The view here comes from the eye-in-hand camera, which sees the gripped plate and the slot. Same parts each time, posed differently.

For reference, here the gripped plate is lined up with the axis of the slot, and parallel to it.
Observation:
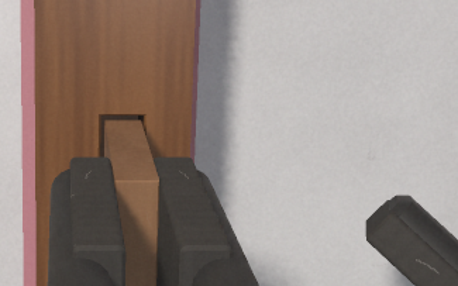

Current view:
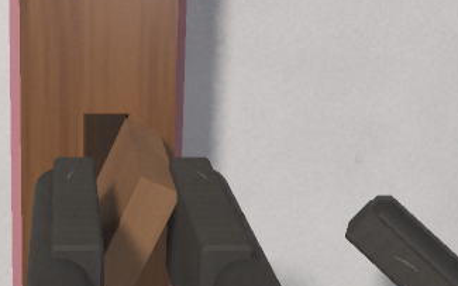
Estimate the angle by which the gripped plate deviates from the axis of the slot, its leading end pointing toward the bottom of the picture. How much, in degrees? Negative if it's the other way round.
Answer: -1
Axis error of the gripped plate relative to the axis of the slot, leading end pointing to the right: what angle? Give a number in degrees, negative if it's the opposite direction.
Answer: -1
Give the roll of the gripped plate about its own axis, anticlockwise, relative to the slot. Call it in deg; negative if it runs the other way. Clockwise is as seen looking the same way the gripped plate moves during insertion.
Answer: -24
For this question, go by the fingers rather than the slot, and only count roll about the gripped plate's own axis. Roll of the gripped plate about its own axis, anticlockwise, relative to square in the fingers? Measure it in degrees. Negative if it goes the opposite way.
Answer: -24
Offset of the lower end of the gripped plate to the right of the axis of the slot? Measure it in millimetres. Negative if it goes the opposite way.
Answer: 3

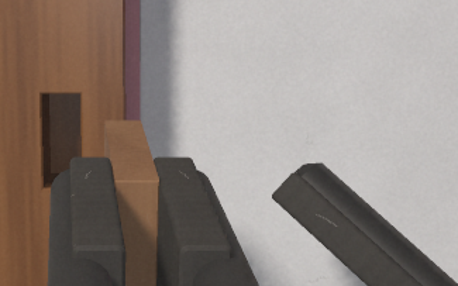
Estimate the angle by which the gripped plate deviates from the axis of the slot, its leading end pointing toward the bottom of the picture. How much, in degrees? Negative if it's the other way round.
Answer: -5
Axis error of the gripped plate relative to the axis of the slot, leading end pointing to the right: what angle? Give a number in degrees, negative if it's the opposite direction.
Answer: -5
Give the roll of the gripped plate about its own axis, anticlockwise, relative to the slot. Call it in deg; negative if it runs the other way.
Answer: -1
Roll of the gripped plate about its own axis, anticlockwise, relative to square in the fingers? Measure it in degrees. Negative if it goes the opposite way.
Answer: 0
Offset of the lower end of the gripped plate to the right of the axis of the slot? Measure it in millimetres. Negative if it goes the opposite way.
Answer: 13

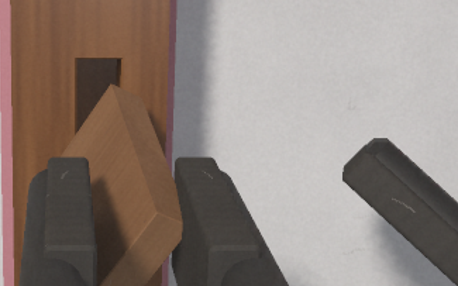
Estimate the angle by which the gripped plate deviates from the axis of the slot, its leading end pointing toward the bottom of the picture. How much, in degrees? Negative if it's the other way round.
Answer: -19
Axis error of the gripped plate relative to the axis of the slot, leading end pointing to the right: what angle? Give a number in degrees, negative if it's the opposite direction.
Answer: -8
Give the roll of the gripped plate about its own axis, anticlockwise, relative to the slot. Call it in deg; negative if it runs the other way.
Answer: -30
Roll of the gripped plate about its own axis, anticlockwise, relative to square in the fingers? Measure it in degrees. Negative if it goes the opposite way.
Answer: -31
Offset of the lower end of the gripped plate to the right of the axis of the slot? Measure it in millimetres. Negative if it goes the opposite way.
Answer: 0

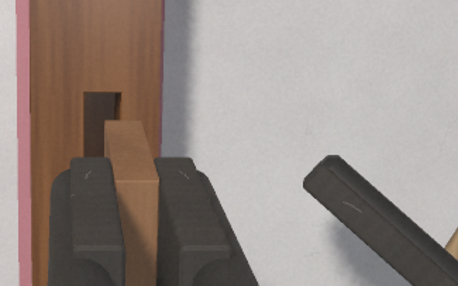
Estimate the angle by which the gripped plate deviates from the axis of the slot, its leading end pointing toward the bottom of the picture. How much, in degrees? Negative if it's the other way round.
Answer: -3
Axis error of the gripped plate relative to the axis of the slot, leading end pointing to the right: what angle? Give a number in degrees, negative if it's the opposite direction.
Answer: 2
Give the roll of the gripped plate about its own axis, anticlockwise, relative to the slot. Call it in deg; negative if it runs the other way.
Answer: 0
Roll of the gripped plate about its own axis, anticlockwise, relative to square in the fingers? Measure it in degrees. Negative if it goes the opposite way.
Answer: 0
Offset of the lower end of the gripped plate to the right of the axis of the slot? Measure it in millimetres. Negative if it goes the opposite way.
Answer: 0

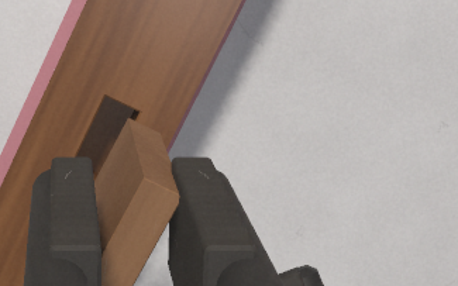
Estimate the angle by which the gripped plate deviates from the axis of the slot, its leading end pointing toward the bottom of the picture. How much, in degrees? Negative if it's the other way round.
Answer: -2
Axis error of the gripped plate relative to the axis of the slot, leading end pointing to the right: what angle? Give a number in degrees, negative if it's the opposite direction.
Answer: -4
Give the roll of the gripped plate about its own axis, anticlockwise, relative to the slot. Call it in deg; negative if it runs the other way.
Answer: -2
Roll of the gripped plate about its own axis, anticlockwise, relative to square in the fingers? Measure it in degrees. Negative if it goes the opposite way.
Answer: -26
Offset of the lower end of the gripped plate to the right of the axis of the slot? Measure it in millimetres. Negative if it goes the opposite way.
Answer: 4
